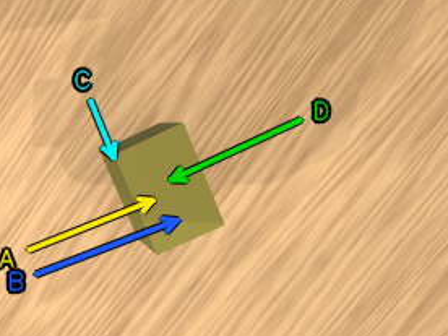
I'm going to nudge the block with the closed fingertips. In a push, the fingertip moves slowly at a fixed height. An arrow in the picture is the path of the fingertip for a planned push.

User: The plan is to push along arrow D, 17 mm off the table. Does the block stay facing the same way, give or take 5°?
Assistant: Yes.
